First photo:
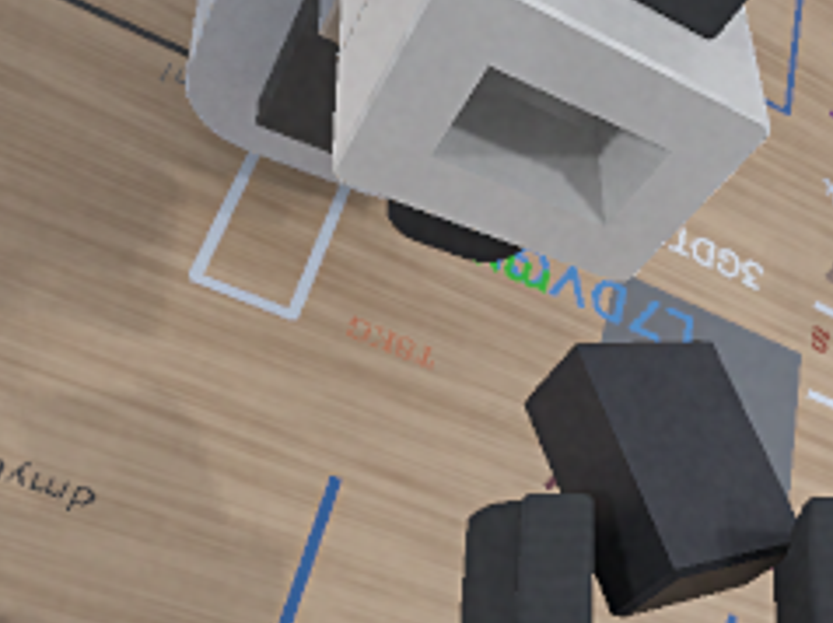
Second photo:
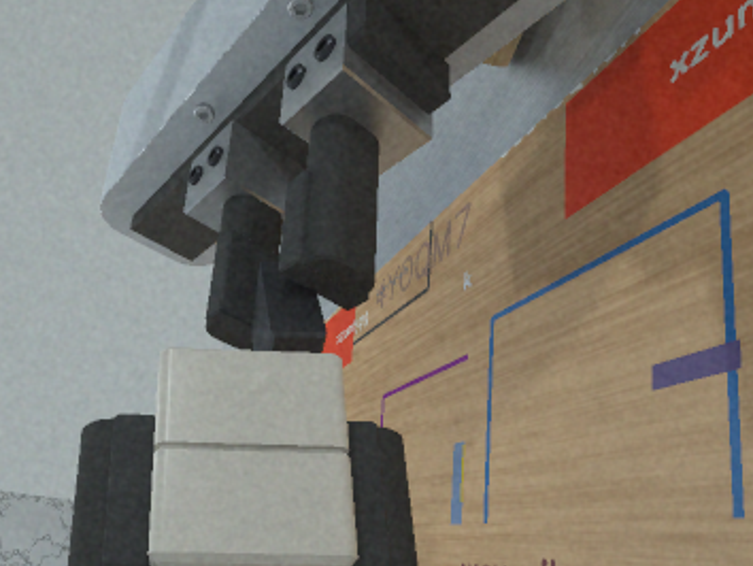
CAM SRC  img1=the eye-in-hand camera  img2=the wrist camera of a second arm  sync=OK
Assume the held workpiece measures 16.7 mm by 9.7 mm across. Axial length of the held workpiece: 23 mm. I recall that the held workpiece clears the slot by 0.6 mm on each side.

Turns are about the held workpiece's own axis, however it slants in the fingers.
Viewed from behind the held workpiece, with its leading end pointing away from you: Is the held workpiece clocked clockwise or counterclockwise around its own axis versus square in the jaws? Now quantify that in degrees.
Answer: Clockwise, 33.8°

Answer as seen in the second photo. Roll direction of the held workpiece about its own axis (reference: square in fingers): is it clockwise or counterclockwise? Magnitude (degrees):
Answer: Counterclockwise, 33.8°

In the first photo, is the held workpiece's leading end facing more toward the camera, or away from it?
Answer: Away
